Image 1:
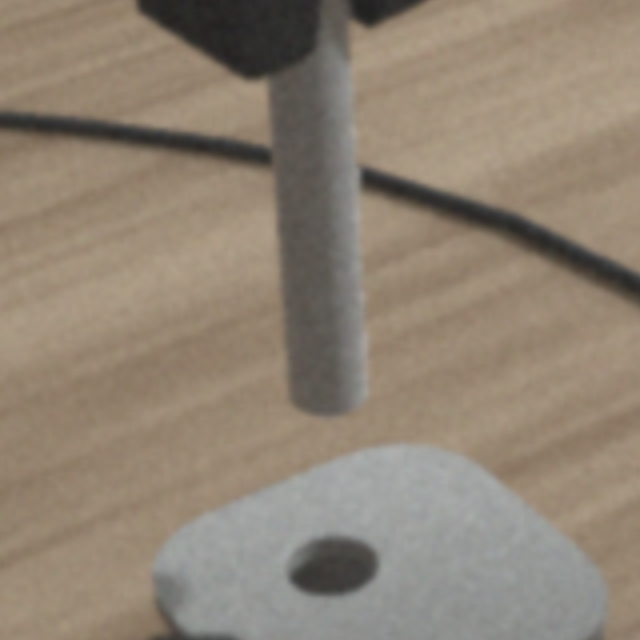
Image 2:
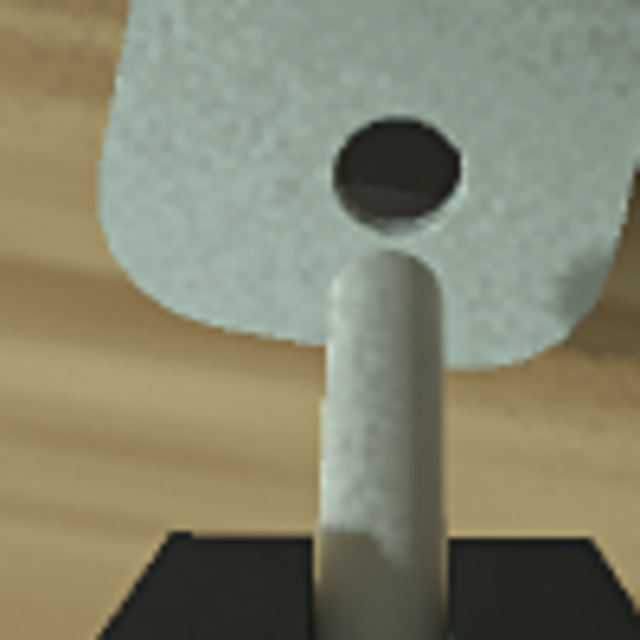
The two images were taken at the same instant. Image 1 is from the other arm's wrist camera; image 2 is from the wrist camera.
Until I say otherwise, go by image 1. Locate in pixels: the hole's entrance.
(330, 565)

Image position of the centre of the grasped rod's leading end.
(328, 401)

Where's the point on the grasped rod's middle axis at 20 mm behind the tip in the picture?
(315, 187)

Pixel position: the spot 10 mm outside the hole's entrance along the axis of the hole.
(324, 468)

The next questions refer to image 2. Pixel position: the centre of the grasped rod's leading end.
(387, 295)

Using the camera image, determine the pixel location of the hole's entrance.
(399, 177)

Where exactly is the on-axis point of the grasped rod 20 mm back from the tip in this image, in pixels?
(383, 469)

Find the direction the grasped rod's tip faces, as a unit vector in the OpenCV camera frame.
[-0.01, -0.32, 0.95]

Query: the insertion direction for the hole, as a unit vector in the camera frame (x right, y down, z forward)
[-0.01, -0.32, 0.95]

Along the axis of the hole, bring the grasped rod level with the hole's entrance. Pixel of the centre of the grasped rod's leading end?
(389, 174)

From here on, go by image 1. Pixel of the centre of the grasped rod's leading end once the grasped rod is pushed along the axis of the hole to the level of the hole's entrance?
(337, 562)

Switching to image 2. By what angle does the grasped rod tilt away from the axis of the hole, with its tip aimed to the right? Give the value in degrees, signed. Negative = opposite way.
0.0

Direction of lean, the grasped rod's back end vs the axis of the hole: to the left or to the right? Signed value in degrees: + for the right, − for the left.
0.0

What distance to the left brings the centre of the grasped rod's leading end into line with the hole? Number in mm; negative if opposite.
-0.6

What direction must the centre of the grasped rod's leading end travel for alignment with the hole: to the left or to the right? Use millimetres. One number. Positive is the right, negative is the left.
0.6
